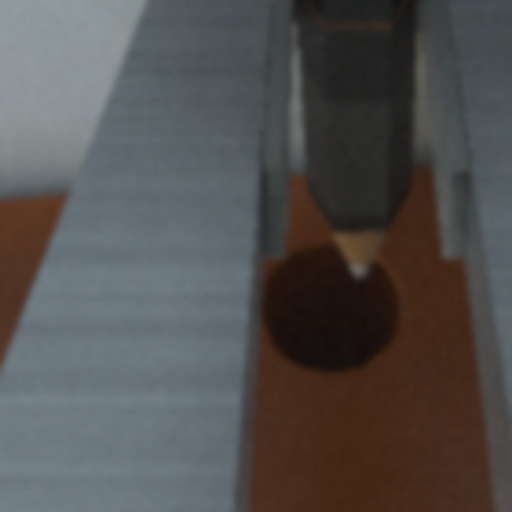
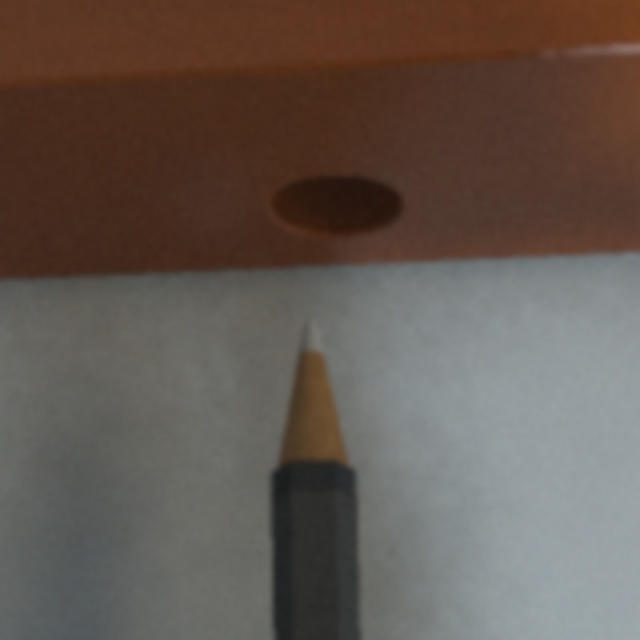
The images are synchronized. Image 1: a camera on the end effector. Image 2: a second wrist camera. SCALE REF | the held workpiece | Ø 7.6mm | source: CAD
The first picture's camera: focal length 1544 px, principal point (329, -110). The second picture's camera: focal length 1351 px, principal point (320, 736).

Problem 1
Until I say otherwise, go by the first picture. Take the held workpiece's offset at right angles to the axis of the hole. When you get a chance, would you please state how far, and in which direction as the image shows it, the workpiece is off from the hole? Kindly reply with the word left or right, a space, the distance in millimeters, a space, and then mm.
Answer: right 2.4 mm
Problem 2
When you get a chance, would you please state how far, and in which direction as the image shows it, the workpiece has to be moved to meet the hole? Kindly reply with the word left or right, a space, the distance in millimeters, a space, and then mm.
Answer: left 2.4 mm
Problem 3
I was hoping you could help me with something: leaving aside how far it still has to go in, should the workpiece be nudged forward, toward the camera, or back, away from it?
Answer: back
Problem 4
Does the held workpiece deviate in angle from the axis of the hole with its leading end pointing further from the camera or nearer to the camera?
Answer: further
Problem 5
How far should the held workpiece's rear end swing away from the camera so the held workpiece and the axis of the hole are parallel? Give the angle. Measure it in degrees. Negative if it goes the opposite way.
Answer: 2
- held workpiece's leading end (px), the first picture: (360, 271)
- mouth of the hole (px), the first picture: (331, 305)
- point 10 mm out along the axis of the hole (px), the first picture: (330, 252)
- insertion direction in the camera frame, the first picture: [0.01, 0.64, 0.77]
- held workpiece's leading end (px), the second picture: (310, 316)
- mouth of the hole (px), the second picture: (335, 208)
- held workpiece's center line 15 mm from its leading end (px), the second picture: (313, 480)
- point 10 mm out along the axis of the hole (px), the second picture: (336, 315)
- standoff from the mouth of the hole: 1.09 cm
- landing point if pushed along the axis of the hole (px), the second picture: (309, 197)
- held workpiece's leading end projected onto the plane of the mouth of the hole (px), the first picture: (359, 328)
